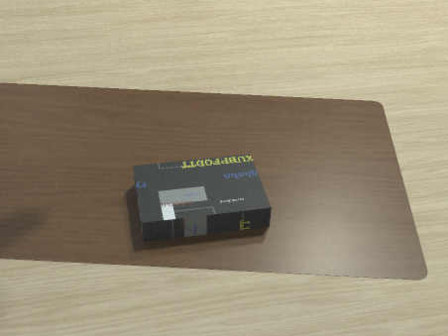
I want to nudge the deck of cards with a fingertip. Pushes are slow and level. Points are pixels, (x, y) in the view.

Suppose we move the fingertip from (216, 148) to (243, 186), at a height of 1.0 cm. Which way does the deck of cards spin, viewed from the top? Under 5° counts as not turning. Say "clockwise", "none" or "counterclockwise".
clockwise
